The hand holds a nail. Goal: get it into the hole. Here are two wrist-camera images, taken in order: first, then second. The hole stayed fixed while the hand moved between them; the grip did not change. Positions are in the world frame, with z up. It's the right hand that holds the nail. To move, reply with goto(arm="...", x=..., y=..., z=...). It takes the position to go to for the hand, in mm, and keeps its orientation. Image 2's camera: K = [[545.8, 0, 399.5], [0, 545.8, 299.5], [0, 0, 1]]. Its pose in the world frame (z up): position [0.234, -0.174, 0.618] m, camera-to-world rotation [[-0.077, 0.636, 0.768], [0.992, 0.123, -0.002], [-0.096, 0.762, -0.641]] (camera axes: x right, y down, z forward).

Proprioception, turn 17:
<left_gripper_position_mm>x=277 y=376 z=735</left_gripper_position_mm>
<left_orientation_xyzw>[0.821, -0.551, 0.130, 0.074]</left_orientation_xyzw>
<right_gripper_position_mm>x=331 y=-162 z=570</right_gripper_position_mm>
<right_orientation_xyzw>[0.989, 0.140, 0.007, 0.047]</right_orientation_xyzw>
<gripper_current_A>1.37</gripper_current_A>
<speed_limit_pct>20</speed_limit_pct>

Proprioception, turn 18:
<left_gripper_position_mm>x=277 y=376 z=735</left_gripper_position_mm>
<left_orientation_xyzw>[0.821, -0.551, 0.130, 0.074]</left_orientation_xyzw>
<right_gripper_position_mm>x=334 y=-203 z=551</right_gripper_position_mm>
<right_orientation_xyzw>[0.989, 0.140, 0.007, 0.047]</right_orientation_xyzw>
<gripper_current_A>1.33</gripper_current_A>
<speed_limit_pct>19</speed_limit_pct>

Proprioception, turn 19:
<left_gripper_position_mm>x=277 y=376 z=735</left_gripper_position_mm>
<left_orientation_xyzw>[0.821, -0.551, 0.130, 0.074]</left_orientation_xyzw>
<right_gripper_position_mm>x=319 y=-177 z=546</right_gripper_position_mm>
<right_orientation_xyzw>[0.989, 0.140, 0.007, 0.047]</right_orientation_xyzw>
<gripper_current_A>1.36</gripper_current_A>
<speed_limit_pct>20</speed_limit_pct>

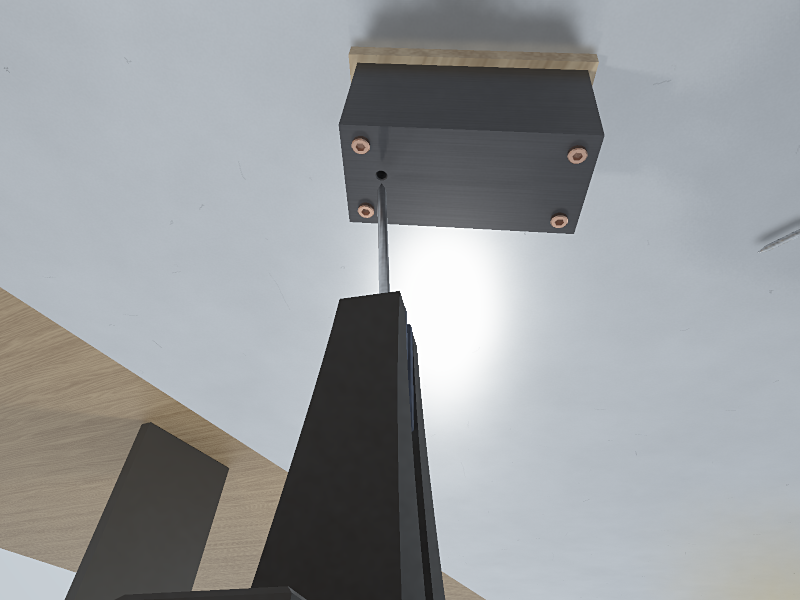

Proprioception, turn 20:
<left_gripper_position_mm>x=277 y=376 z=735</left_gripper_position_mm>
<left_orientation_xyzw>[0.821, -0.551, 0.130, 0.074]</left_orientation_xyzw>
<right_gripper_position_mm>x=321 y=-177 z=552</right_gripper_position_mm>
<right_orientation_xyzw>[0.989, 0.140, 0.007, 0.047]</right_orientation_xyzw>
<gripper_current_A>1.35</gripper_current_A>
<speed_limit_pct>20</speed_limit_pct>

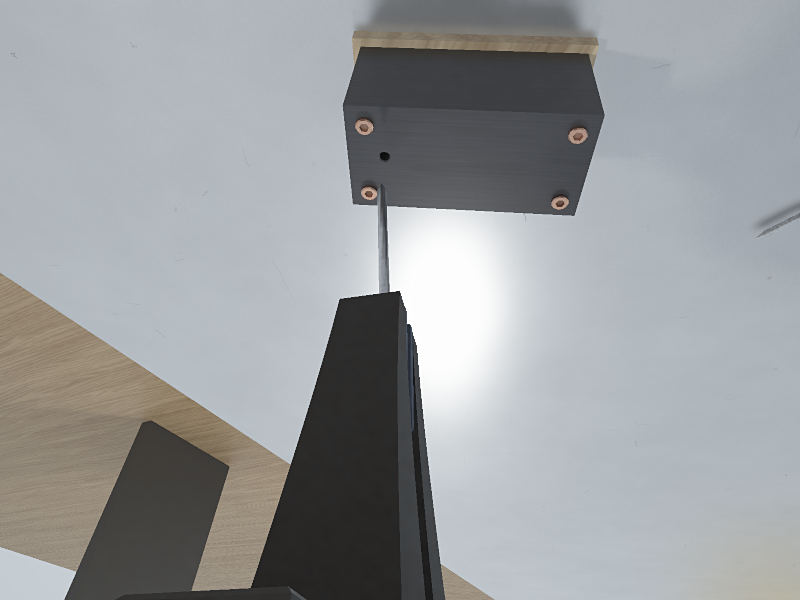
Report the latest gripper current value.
1.35 A

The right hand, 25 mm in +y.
goto(arm="right", x=321, y=-152, z=552)
